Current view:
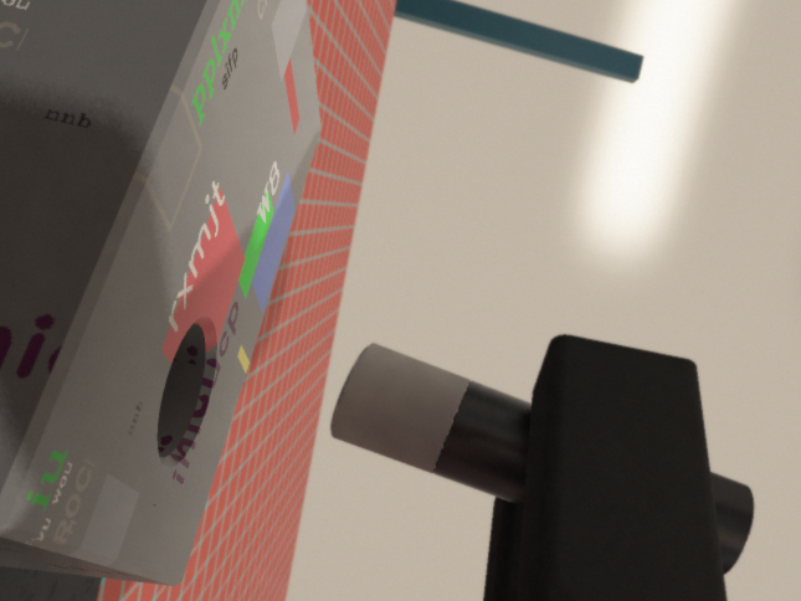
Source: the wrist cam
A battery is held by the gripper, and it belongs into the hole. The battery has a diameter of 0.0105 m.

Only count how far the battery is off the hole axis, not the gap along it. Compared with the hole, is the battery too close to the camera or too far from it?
Too far

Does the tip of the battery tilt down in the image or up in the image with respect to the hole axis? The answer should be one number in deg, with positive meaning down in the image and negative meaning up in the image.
-11

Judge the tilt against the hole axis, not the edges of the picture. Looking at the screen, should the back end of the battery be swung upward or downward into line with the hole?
upward

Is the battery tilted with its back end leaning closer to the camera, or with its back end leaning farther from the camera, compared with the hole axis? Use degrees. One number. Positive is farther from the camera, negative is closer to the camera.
-4

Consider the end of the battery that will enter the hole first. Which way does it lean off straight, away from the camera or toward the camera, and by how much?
Away from the camera, 4°

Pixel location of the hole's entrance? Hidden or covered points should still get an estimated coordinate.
(189, 391)

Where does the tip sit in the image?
(350, 388)

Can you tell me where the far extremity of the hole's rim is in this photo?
(208, 393)

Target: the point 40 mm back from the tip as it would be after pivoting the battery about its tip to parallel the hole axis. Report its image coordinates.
(709, 451)

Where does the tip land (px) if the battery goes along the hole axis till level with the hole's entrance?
(203, 362)
